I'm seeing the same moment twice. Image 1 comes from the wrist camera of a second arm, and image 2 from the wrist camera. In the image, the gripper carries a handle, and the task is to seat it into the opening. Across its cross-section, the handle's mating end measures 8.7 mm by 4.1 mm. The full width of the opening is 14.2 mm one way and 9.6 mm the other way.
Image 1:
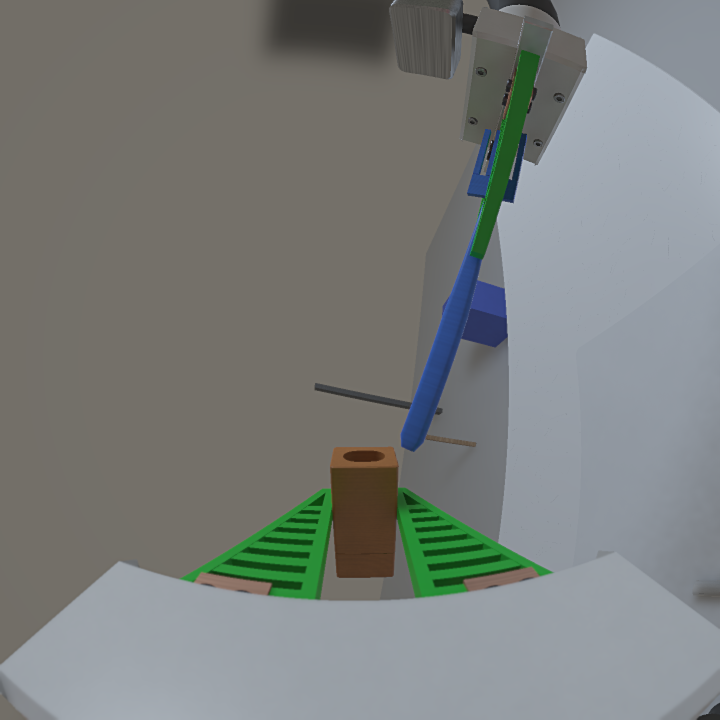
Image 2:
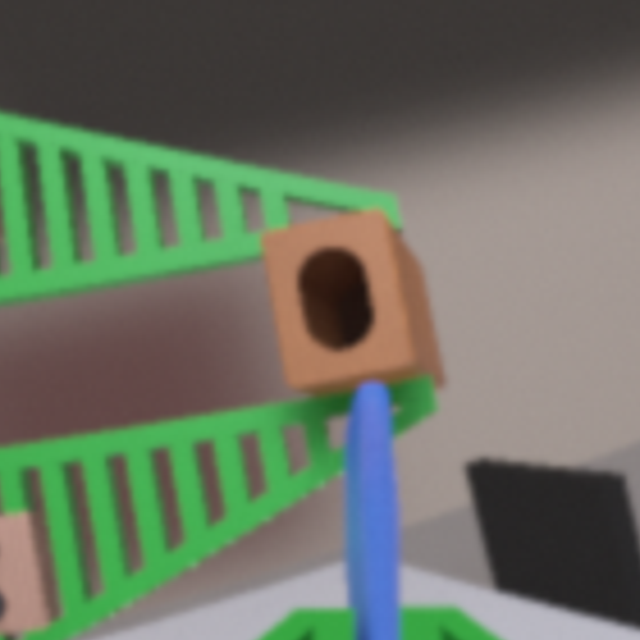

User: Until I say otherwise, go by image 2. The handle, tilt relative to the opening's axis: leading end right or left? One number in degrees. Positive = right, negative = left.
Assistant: -8
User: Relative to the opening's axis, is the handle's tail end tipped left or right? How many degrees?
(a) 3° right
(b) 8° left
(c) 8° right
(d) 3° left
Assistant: c
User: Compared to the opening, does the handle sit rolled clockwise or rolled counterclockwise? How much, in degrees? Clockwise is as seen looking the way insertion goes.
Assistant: clockwise, 30°
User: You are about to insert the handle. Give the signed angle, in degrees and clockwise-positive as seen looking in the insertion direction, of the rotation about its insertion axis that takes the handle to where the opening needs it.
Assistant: -30°
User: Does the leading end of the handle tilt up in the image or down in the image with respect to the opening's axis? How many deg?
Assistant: up, 18°
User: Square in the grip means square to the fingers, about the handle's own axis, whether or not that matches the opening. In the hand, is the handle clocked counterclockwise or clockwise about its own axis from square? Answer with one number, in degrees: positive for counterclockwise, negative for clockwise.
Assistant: -18
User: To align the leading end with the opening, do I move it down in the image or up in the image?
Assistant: up
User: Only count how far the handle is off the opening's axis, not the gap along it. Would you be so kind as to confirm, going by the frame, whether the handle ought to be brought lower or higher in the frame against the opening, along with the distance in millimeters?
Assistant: Higher, 14.5 mm
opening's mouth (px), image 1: (364, 456)
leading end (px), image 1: (407, 448)
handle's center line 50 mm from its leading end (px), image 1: (456, 311)
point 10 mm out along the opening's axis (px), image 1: (363, 428)
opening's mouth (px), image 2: (335, 298)
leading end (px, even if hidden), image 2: (366, 406)
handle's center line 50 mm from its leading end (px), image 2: (372, 541)
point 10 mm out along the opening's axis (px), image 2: (322, 288)
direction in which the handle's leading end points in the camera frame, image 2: [-0.04, 0.01, 1.00]
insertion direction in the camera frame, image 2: [0.11, 0.32, 0.94]
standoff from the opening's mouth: 1.7 mm
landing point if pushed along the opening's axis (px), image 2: (368, 407)
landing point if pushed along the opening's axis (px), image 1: (407, 453)
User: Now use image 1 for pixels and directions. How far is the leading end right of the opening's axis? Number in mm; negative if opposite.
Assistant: 14.9
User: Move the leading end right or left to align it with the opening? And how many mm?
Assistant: left, 14.9 mm
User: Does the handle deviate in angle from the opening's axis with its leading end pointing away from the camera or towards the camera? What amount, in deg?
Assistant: towards, 7°
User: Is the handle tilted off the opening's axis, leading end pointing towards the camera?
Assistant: yes
